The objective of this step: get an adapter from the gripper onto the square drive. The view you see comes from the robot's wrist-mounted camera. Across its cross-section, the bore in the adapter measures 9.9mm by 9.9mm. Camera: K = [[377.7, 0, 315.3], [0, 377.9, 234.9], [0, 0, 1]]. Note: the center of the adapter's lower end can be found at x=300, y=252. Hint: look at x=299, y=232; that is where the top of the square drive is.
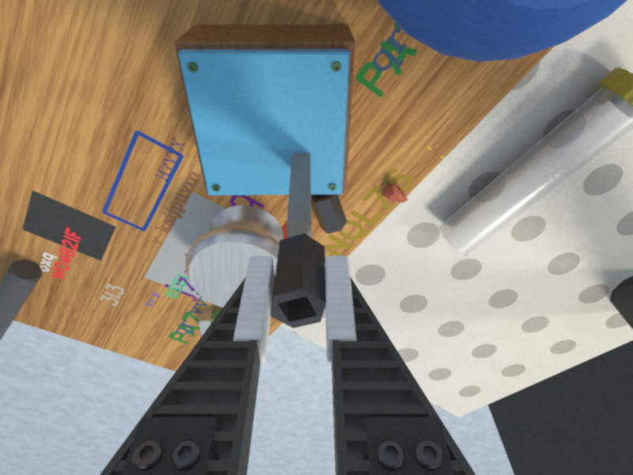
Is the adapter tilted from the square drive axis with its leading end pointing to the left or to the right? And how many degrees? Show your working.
Leading end at x=300, y=252
20 mm back along its center line: x=298, y=292
If it were straight, that would be at x=299, y=291
The difference has a component of 0.9 px to the left
At about 2.99 px/mm, that's 0.9 / 2.99 = 0.3 mm
Its back end leans asin(0.3 / 20) = 1° that way, so its leading end points to the right
=> Right, 1°
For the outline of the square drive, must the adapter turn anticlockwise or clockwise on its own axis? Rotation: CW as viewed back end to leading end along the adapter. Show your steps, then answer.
Across its leading end, its midline runs from x=278, y=258 to x=323, y=246
Matched to the square drive, that would run from x=276, y=252 to x=324, y=252
So it's rolled about 20° anticlockwise
=> Clockwise
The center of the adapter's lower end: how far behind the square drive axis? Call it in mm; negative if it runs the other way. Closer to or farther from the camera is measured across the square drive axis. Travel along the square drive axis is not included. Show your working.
Leading end at x=300, y=252, square drive at x=299, y=232
Gap along the axis ≈ 9.4 mm
Pushed straight on, it lands at x=300, y=236
Its miss has a component of 4.5 px away from the viewer
Scale that way ≈ 1.99 px/mm
Offset = 4.5 / 1.99 = 2.3 mm
=> 2.3
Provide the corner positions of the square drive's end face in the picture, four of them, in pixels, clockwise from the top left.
x=286, y=222, x=311, y=222, x=311, y=241, x=287, y=241
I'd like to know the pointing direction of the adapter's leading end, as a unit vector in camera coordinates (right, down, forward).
[0.00, -0.63, 0.78]
